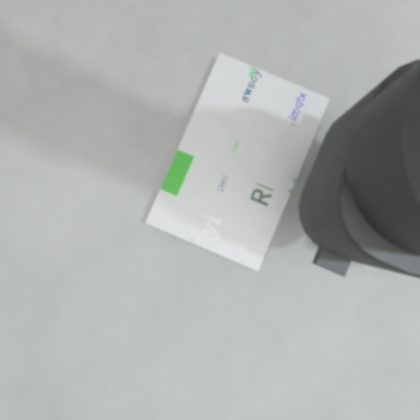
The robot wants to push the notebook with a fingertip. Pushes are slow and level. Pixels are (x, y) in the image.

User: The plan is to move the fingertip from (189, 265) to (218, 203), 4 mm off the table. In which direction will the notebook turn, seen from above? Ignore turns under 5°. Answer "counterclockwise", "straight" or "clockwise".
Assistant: straight
